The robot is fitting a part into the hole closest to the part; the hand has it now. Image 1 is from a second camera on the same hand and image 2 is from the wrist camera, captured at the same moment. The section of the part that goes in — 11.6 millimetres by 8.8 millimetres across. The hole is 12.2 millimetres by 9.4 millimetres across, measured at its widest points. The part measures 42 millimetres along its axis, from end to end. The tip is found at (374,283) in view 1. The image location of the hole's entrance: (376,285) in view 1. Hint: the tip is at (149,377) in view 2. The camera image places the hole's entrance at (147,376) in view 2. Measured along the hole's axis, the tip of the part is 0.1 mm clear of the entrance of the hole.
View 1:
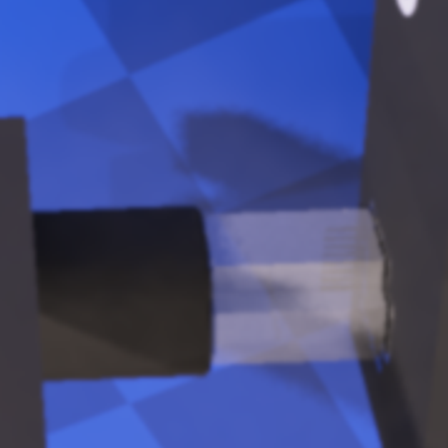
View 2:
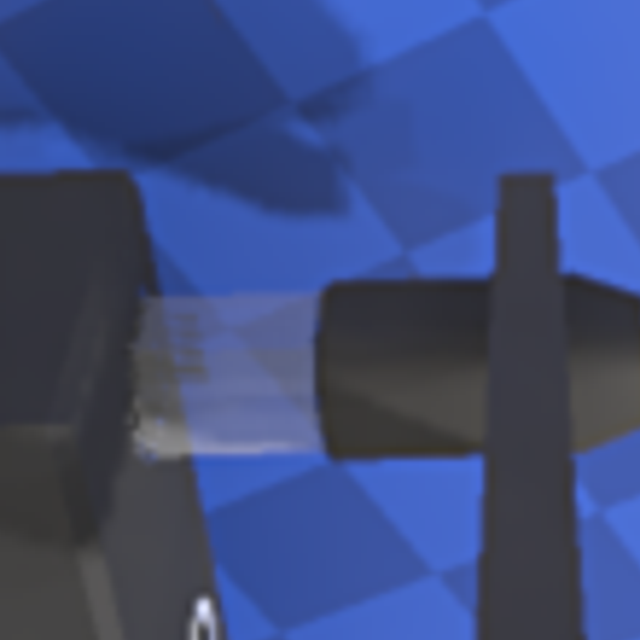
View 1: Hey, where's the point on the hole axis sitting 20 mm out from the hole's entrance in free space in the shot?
(150,293)
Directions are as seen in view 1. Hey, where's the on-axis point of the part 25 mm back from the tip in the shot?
(92,293)
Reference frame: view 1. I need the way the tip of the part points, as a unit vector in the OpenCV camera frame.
[1.00, -0.04, -0.03]
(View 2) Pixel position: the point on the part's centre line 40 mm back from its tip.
(621,360)
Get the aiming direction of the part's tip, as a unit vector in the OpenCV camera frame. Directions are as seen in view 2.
[-1.00, 0.04, 0.03]
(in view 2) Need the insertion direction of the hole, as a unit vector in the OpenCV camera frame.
[-1.00, 0.04, 0.03]
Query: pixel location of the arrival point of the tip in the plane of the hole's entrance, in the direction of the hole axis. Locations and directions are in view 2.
(147,377)
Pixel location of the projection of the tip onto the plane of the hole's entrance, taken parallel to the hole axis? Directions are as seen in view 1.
(375,283)
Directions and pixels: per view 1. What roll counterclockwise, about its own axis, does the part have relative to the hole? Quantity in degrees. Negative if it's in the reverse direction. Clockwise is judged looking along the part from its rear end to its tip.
0
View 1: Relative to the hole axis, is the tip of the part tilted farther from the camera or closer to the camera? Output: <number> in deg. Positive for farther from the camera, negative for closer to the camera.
0
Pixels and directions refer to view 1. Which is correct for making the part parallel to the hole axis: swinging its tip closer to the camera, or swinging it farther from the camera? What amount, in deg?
0°
